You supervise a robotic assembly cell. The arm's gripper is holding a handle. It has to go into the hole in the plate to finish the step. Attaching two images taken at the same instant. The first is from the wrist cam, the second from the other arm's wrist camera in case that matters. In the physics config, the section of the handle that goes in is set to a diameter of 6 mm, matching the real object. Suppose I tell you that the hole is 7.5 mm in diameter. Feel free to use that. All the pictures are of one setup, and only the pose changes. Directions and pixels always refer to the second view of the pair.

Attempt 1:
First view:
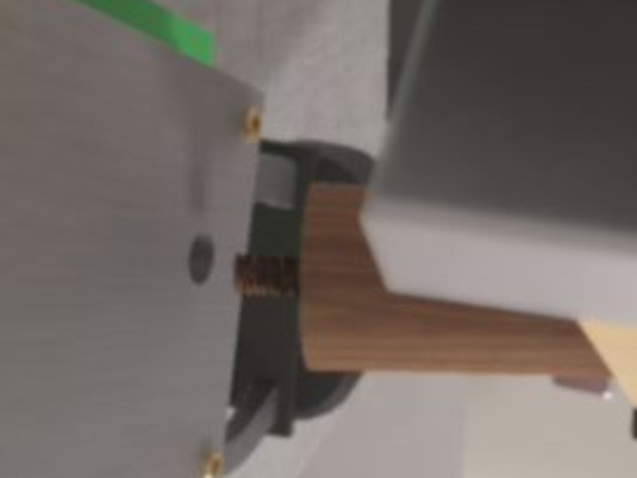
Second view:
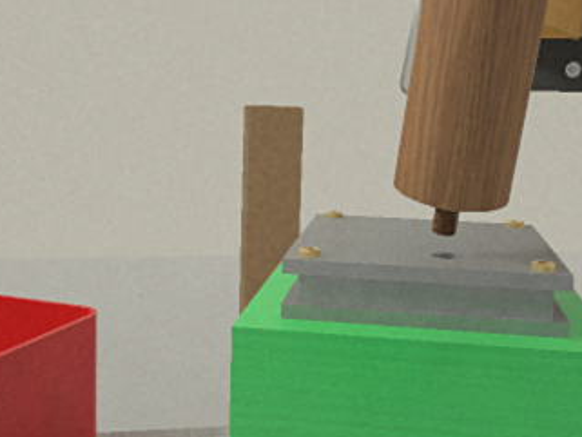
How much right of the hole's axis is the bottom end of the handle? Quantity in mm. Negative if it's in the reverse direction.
-1.4
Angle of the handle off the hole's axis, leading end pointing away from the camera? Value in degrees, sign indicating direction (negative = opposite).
12.5
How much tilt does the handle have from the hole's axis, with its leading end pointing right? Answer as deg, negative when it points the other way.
-6.3
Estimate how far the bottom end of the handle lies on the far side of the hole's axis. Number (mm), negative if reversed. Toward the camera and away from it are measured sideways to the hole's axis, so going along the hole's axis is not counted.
0.6
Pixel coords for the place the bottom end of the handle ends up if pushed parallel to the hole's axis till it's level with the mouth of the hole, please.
(442, 255)
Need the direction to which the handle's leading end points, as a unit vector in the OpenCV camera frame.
[-0.09, 0.93, 0.36]

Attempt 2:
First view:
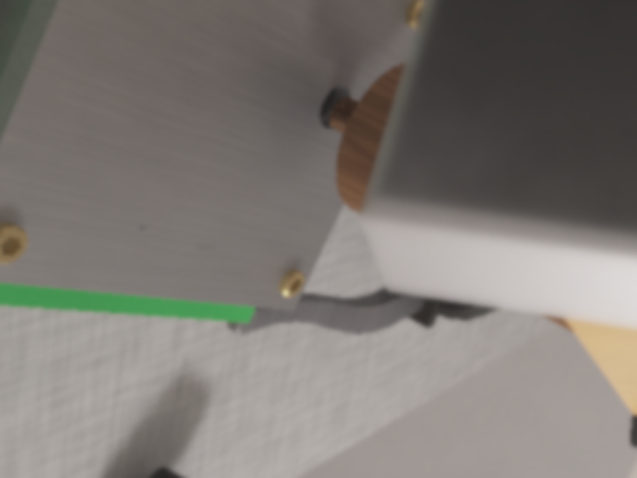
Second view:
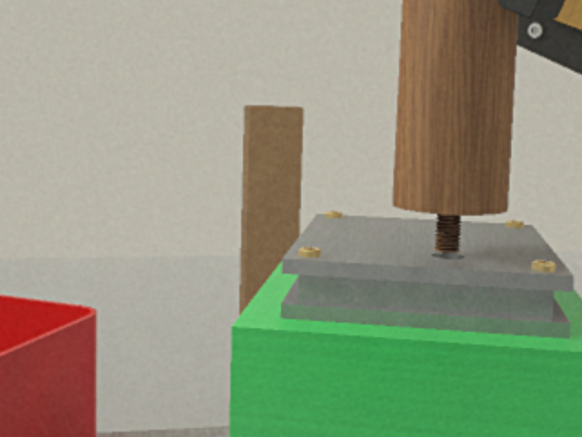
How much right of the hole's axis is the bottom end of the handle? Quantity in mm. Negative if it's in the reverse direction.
-0.3
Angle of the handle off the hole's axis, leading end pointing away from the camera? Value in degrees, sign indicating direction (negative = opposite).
0.1
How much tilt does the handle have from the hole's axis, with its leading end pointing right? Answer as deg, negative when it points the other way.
0.2
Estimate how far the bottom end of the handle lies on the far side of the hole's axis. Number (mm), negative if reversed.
-0.2
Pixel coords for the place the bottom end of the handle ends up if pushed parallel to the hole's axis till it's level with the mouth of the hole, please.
(446, 256)
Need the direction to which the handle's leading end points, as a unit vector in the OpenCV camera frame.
[-0.02, 0.99, 0.13]

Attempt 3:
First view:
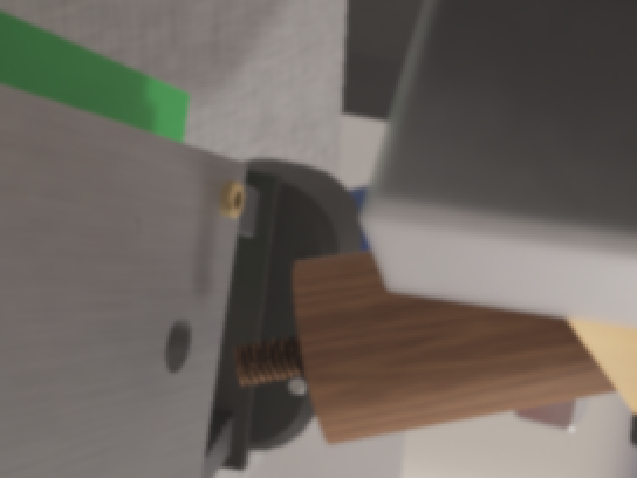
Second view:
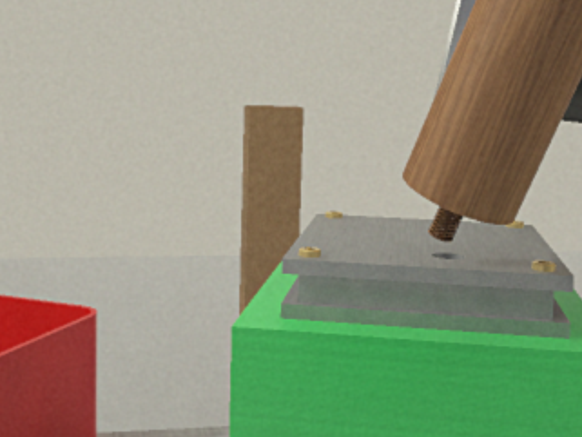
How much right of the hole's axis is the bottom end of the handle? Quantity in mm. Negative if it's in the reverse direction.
-2.1
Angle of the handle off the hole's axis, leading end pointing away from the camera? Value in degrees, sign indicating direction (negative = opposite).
10.1
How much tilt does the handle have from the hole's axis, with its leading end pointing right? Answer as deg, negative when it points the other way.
-19.5
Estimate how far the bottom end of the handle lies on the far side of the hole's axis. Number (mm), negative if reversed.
-7.4
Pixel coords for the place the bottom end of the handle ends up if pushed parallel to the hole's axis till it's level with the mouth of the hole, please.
(438, 261)
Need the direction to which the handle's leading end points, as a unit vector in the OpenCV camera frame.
[-0.32, 0.88, 0.35]

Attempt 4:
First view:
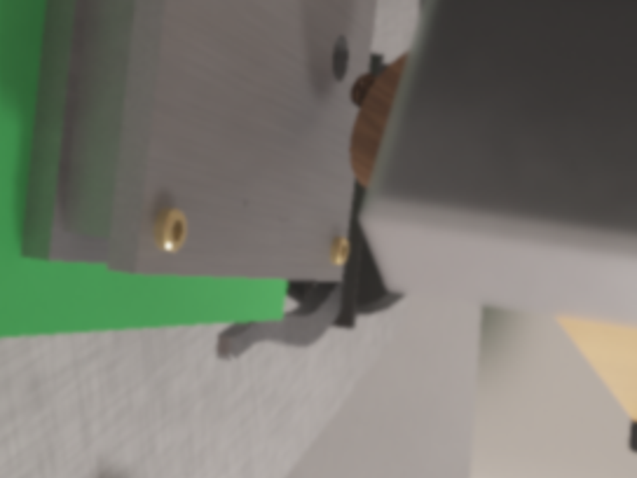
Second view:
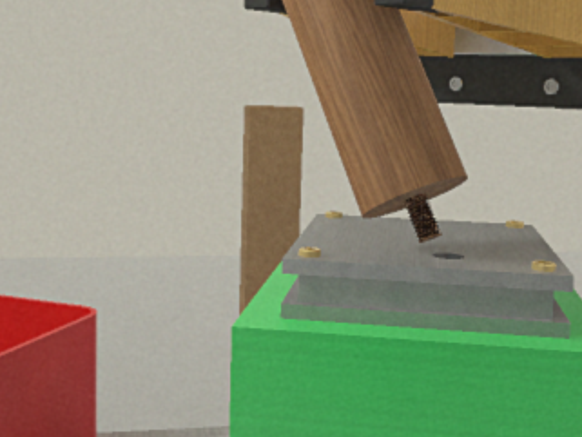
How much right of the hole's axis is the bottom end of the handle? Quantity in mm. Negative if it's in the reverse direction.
-4.2
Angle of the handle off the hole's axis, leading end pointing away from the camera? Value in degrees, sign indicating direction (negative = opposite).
-14.9
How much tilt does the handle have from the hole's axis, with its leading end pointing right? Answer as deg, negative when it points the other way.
24.0
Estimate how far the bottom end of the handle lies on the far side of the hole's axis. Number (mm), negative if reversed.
-1.0
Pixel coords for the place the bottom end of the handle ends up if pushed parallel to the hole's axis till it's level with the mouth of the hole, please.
(429, 255)
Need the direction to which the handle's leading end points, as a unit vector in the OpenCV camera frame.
[0.33, 0.93, -0.19]

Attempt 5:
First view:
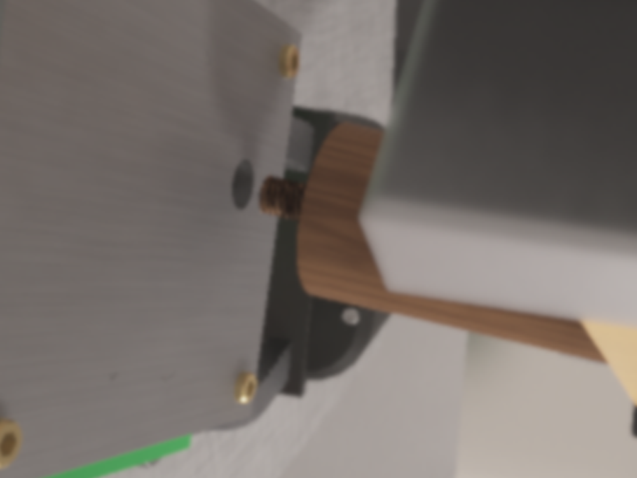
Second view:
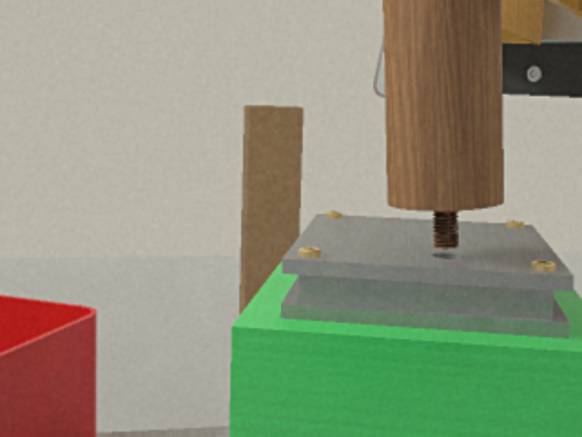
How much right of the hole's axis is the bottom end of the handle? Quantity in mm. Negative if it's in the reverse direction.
-0.6
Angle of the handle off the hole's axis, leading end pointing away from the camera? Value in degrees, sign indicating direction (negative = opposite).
1.4
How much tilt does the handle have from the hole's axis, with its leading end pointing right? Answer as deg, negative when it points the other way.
4.1
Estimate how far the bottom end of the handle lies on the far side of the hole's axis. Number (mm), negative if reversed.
-2.5
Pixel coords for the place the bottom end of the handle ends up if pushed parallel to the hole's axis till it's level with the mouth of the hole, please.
(445, 257)
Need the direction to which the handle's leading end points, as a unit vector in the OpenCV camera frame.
[0.05, 0.99, 0.14]

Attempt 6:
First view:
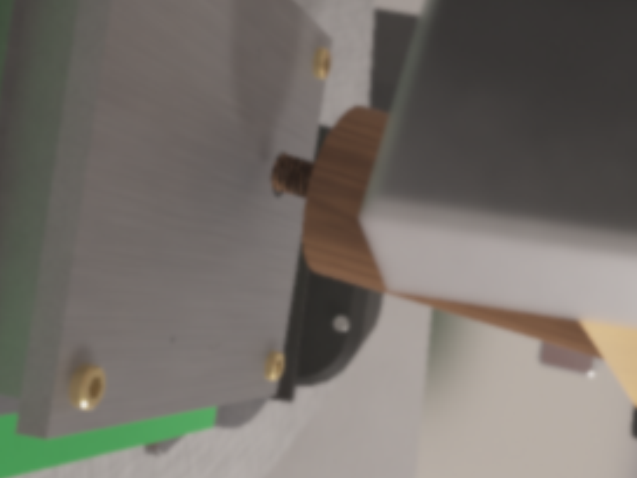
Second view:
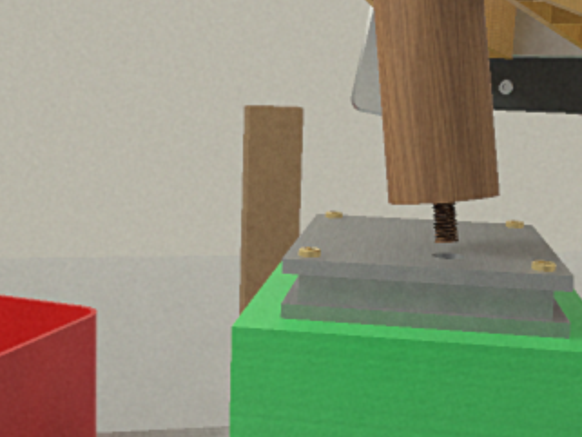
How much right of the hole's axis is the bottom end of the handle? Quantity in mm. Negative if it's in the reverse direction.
-0.5
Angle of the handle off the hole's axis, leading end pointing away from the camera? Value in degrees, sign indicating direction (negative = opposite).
-3.1
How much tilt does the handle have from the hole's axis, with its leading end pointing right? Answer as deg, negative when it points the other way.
7.4
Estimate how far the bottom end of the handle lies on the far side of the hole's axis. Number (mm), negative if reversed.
6.6
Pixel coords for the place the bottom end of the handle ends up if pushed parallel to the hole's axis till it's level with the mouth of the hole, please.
(446, 250)
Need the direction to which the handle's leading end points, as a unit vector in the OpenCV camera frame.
[0.09, 0.99, 0.05]
